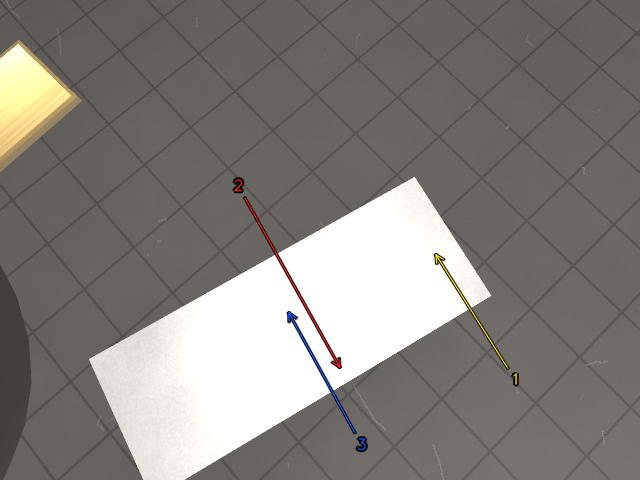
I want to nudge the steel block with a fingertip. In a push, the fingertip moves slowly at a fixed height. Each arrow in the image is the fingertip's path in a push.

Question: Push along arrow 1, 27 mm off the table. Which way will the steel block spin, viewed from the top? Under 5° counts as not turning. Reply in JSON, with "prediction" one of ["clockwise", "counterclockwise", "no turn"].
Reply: {"prediction": "counterclockwise"}
